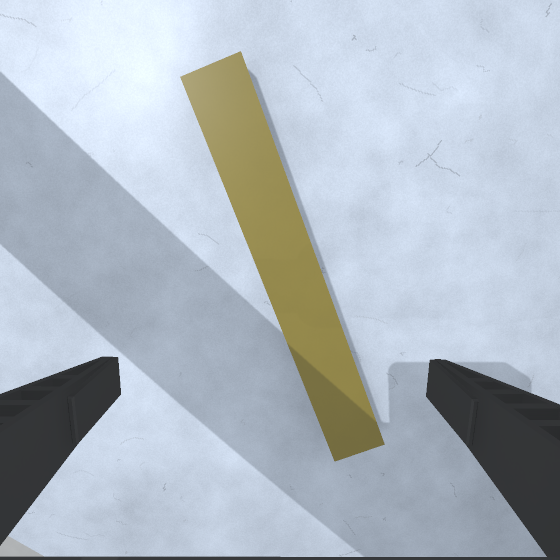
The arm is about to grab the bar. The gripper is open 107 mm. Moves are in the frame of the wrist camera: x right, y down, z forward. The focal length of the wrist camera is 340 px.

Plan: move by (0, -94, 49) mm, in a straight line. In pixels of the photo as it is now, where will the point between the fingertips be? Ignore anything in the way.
(276, 157)

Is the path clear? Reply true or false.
true

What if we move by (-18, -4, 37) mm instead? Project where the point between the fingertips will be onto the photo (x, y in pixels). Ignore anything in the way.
(237, 345)

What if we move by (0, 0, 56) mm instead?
(276, 346)

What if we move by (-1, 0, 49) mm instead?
(274, 349)

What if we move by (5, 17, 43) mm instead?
(286, 386)
